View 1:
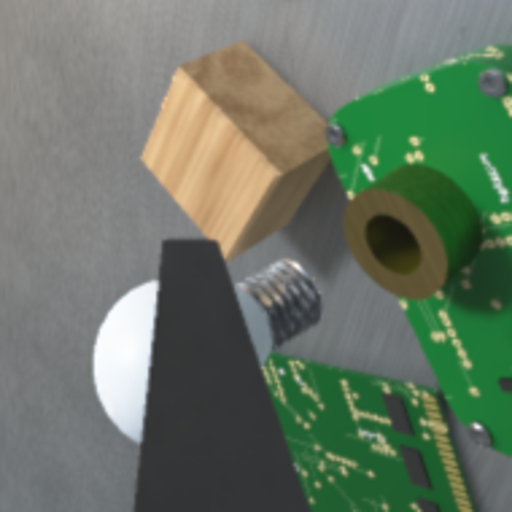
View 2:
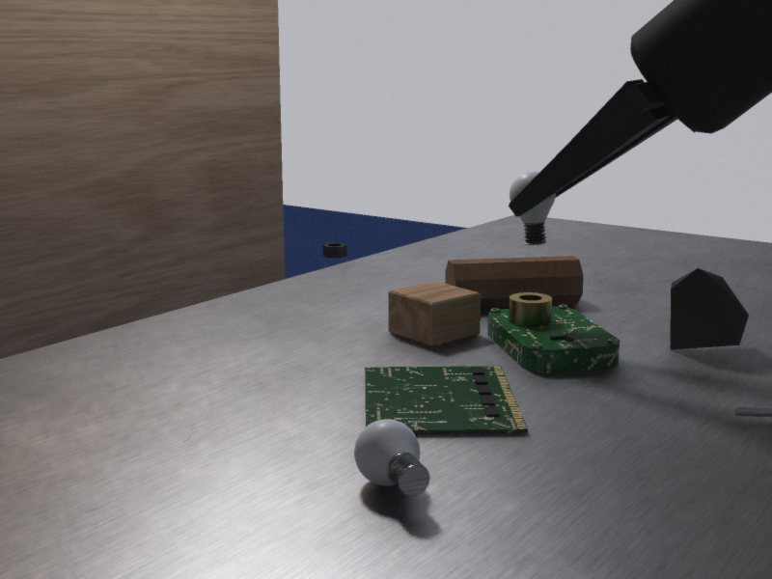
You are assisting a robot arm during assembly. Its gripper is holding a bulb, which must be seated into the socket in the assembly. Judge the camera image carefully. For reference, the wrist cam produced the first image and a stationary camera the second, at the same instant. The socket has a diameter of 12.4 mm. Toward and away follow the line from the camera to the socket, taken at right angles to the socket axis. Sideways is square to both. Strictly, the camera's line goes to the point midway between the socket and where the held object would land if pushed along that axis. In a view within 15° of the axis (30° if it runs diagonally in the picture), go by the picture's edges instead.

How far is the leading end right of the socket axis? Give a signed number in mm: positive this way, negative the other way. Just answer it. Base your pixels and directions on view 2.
1

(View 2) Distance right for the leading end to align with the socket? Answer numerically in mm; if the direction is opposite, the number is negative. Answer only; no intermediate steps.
-1

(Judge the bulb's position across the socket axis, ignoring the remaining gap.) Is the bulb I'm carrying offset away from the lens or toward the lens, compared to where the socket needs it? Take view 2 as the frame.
It's offset away from the lens.

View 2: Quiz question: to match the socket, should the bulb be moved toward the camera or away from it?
Toward it

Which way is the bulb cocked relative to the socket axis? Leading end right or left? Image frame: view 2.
Right

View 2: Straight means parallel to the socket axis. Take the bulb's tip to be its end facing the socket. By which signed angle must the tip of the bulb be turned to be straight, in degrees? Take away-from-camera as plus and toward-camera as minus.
+2°

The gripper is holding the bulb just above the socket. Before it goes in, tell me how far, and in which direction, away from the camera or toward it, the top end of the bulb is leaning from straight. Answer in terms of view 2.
2 degrees, away from the camera
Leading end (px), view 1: [299, 291]
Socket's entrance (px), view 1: [392, 244]
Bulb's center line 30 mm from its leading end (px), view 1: [155, 372]
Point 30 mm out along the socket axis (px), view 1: [292, 320]
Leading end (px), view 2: [535, 243]
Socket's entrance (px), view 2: [530, 297]
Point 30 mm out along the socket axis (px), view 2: [532, 242]
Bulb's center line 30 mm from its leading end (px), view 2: [531, 187]
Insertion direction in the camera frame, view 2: [0.00, 0.97, 0.24]
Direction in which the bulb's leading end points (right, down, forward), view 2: [0.09, 0.98, 0.19]
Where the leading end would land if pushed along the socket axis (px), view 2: [533, 295]
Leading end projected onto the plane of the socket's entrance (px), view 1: [394, 221]
